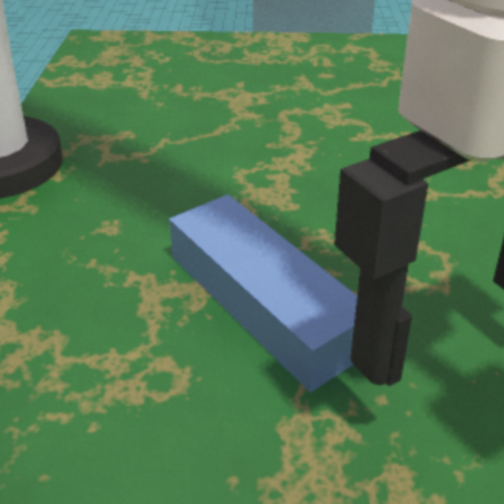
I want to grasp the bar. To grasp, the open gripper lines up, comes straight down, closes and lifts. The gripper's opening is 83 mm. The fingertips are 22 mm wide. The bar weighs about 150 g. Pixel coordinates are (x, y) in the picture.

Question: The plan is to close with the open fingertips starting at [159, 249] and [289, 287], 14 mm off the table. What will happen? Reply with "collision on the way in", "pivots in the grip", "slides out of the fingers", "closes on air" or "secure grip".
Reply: collision on the way in
